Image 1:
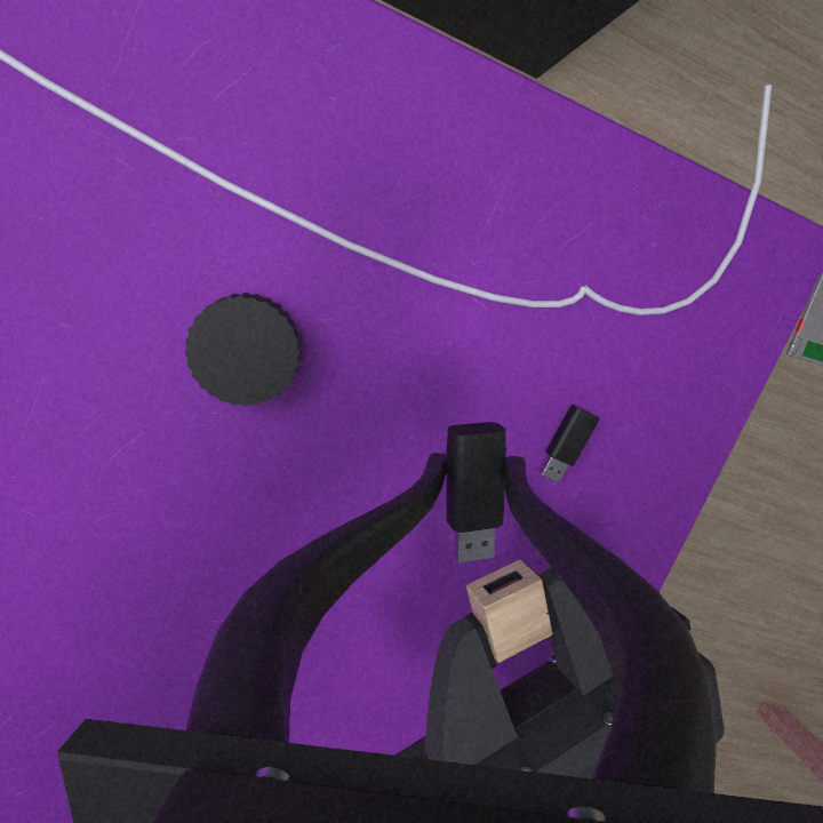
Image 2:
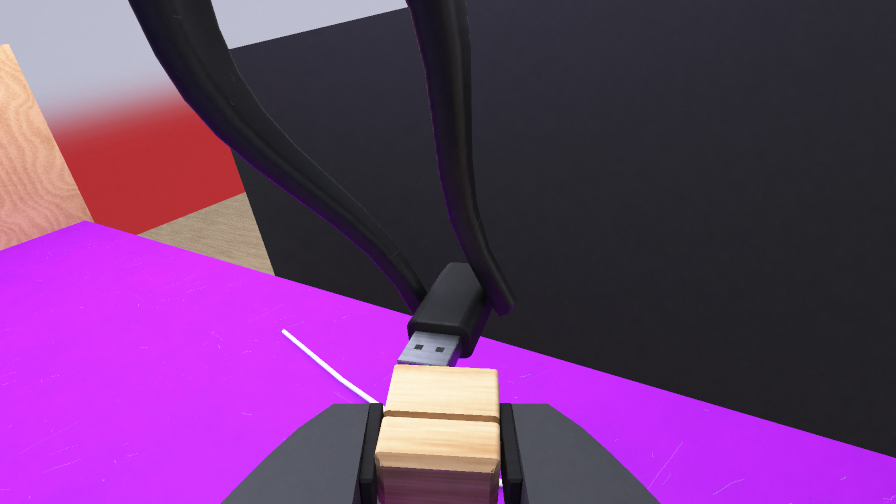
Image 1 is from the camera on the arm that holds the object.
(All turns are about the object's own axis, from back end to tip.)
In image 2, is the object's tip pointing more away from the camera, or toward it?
toward
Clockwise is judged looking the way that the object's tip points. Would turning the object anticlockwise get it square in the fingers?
no
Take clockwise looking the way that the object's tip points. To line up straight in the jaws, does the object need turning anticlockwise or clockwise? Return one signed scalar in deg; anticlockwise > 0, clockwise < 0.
-24
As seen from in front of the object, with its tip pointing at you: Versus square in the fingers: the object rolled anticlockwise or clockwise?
clockwise
